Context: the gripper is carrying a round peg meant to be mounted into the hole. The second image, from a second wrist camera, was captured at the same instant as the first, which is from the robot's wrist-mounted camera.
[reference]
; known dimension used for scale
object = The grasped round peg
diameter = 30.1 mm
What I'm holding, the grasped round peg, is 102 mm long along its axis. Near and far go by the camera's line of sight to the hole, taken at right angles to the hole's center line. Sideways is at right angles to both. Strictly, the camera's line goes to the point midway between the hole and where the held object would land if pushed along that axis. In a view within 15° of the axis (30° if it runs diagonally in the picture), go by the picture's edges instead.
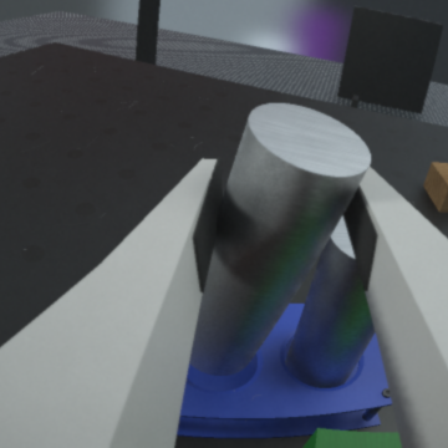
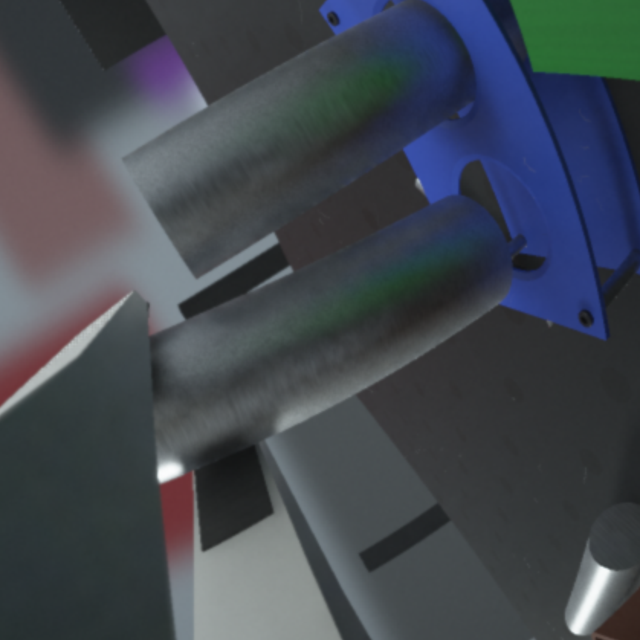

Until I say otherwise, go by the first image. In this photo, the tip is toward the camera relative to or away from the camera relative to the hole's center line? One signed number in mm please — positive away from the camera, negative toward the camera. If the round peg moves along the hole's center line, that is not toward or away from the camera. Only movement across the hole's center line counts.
-1
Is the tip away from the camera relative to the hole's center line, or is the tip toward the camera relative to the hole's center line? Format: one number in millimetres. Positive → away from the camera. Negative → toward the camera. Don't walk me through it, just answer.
-1
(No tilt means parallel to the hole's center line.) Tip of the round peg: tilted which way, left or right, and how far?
9° to the left
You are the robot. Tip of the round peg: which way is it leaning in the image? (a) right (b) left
b
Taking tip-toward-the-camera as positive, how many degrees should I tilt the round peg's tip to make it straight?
4 degrees
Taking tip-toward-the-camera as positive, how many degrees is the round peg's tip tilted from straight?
-4 degrees
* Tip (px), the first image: (216, 343)
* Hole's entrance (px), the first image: (218, 357)
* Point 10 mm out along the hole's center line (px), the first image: (219, 345)
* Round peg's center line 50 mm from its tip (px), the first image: (250, 273)
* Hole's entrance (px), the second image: (498, 219)
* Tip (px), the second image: (469, 251)
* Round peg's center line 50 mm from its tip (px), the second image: (302, 343)
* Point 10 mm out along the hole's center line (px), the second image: (474, 239)
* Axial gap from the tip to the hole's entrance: 13 mm
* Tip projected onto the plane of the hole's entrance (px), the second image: (502, 224)
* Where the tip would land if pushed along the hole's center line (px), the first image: (215, 358)
